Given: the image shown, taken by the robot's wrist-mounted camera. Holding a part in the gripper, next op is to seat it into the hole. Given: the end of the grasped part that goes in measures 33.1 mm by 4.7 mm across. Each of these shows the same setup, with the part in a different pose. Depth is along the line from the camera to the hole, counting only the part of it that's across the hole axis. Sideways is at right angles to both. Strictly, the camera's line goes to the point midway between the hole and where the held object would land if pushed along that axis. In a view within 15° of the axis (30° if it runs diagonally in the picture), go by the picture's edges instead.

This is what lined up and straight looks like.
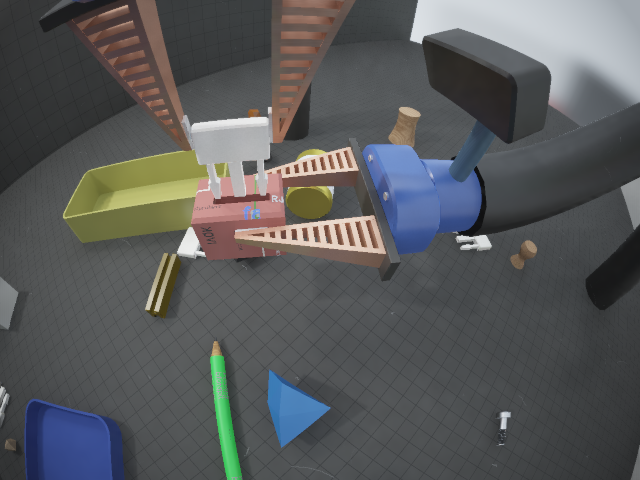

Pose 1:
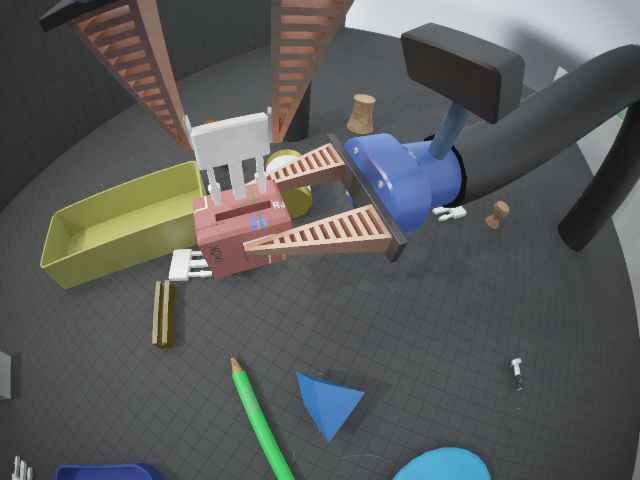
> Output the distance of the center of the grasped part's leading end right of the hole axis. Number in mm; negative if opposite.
-0.2
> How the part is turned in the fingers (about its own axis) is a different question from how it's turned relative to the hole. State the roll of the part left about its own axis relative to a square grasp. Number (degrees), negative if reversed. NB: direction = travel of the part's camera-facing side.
-16
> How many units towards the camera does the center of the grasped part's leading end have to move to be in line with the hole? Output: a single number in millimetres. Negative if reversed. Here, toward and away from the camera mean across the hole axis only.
+4.3
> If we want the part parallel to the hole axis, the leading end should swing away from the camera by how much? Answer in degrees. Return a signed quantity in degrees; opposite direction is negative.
+3
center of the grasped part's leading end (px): [240, 196]
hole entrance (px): [243, 210]

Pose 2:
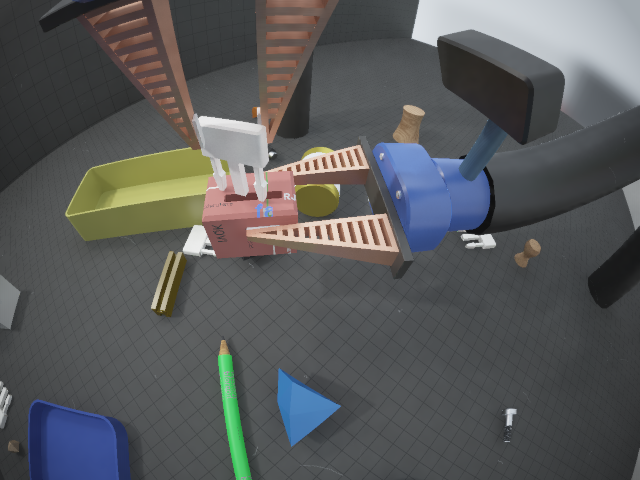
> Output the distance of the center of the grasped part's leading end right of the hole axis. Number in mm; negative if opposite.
-5.9
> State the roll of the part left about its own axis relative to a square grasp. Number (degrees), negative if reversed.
+26
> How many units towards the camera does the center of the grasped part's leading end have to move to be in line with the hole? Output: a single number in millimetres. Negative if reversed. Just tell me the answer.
+2.5
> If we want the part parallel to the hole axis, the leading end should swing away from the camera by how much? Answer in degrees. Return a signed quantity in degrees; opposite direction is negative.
-1
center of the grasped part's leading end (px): [242, 192]
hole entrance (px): [253, 196]

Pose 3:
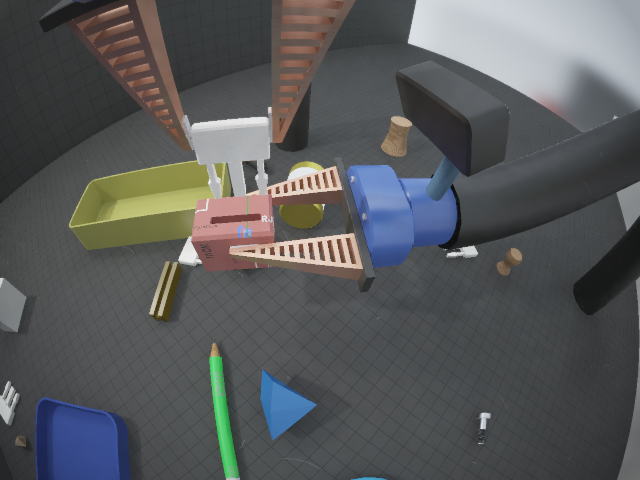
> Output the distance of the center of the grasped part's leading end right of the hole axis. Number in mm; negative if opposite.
+6.5
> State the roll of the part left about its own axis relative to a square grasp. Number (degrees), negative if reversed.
0
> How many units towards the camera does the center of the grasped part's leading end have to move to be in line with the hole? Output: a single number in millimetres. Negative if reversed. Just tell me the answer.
-5.2
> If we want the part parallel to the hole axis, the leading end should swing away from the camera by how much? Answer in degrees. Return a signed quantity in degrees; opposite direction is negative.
0
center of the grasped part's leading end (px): [240, 194]
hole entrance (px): [235, 218]

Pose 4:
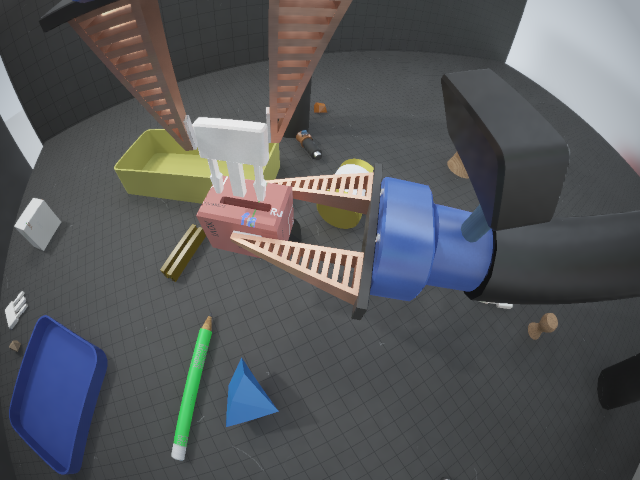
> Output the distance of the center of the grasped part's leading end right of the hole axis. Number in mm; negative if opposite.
-1.4
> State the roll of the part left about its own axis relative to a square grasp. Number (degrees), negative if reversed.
+19
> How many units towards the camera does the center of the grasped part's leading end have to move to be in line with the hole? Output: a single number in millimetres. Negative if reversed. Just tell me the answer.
-4.3
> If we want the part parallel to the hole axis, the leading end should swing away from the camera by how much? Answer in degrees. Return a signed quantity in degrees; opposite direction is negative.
+3
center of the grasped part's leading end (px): [240, 194]
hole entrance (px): [245, 203]

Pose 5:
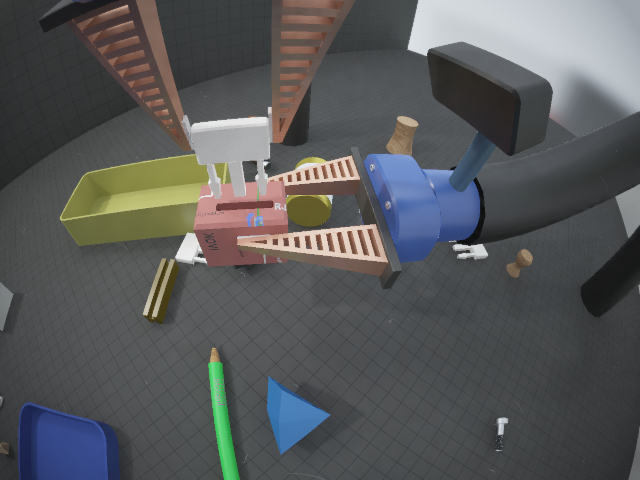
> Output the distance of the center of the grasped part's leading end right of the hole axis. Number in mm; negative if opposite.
-1.3
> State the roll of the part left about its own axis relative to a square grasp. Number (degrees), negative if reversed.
0
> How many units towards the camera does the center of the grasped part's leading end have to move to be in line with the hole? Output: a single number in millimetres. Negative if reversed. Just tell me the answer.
+3.0
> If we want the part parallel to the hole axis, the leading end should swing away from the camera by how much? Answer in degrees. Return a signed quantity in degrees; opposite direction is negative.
-1
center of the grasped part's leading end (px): [240, 194]
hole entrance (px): [244, 205]

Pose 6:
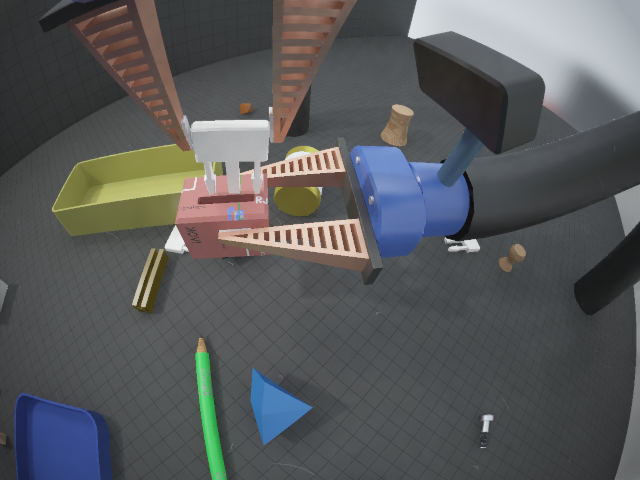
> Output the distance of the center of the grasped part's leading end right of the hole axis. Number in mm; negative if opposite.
+6.1
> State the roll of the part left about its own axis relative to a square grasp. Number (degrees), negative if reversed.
0
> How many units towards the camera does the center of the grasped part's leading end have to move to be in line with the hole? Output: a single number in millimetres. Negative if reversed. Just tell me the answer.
+2.3
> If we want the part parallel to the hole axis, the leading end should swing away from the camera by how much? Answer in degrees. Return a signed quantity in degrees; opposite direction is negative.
-3
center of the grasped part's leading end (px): [234, 191]
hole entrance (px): [225, 199]
